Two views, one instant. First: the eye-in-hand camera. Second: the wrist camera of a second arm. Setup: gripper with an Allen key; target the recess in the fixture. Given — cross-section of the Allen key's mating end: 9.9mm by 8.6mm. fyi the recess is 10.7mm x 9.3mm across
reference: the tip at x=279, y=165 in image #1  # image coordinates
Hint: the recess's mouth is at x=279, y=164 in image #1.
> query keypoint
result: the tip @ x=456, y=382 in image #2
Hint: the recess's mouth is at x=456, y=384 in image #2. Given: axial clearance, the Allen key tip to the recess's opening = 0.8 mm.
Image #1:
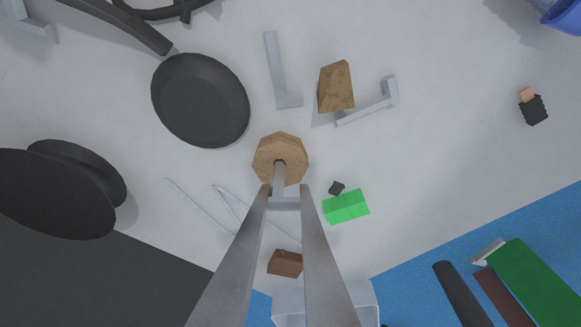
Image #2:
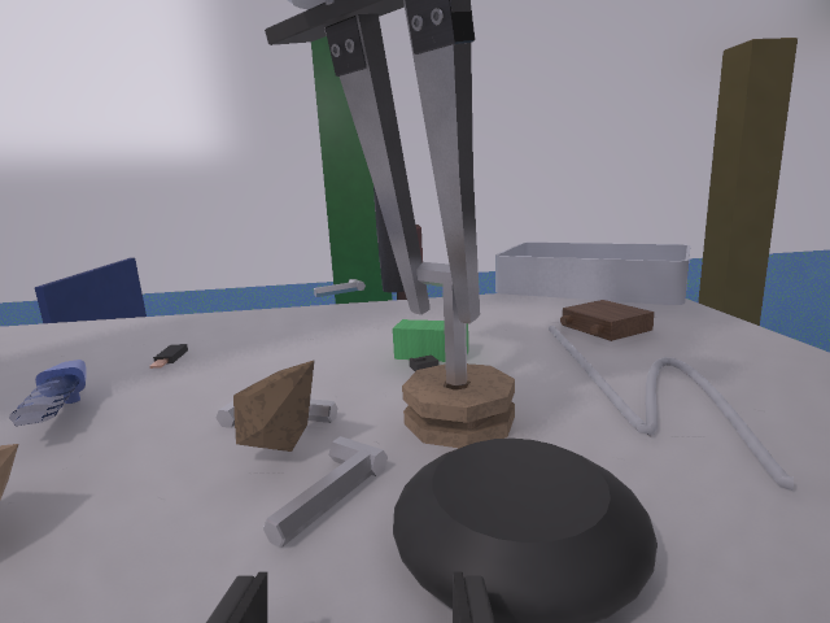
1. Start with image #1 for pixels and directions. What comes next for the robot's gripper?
It's lined up and straight, so guide it straight in.
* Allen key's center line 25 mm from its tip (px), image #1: x=277, y=183
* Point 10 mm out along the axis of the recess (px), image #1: x=278, y=171
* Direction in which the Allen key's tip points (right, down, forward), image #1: [0.00, -0.56, 0.83]
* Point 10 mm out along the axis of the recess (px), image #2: x=456, y=362
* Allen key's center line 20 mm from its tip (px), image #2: x=455, y=338
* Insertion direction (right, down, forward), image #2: [0.05, 0.97, 0.26]
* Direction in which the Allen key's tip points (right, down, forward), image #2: [0.05, 0.97, 0.26]
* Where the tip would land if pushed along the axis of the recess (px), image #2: x=456, y=384
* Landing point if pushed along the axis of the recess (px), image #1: x=279, y=164
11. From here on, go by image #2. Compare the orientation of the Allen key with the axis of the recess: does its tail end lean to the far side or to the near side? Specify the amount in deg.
0°
